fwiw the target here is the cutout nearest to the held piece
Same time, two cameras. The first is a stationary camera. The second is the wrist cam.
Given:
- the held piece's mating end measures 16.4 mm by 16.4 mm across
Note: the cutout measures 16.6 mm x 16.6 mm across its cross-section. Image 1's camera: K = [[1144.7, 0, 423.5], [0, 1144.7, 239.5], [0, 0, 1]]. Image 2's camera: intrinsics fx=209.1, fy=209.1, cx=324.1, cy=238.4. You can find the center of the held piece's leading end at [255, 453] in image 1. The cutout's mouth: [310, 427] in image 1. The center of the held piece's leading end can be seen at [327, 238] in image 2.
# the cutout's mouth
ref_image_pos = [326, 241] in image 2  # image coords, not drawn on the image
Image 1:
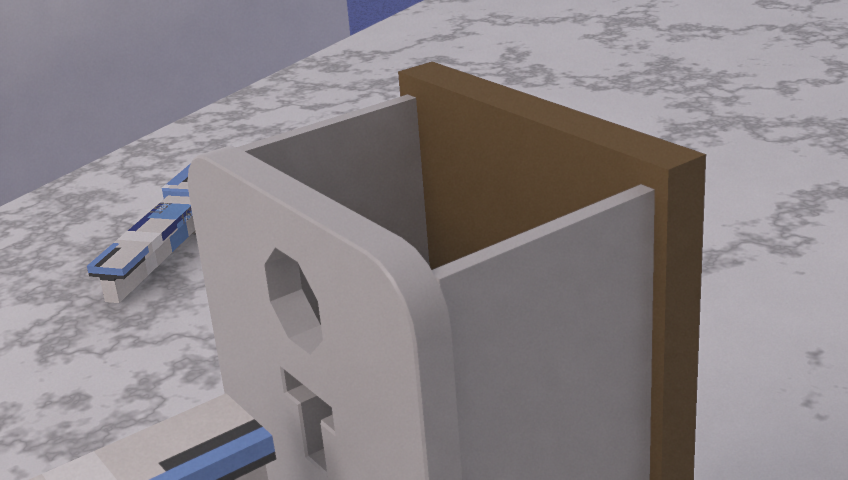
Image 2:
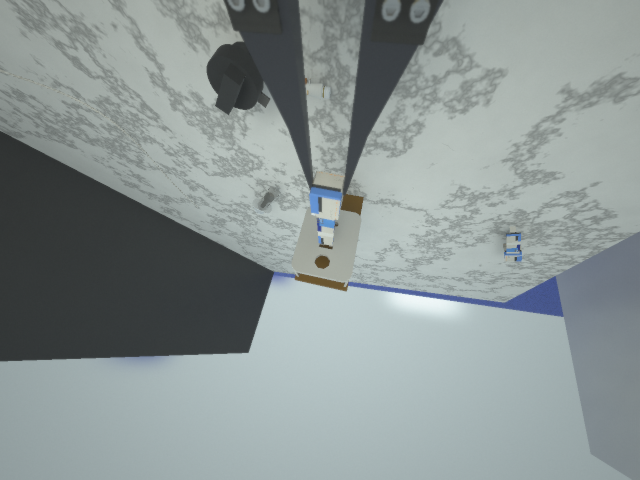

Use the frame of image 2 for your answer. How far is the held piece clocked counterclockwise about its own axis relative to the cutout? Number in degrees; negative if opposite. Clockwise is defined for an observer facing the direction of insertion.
0

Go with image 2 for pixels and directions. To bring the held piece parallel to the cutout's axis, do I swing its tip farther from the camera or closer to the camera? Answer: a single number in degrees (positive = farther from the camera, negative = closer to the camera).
1
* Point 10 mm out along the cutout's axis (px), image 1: [261, 450]
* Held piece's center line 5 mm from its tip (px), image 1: [229, 465]
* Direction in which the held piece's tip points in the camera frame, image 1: [0.80, -0.32, 0.50]
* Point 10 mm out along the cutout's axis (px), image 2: [326, 238]
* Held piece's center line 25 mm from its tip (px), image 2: [327, 229]
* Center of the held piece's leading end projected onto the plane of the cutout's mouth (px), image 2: [327, 241]
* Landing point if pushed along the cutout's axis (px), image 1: [310, 427]
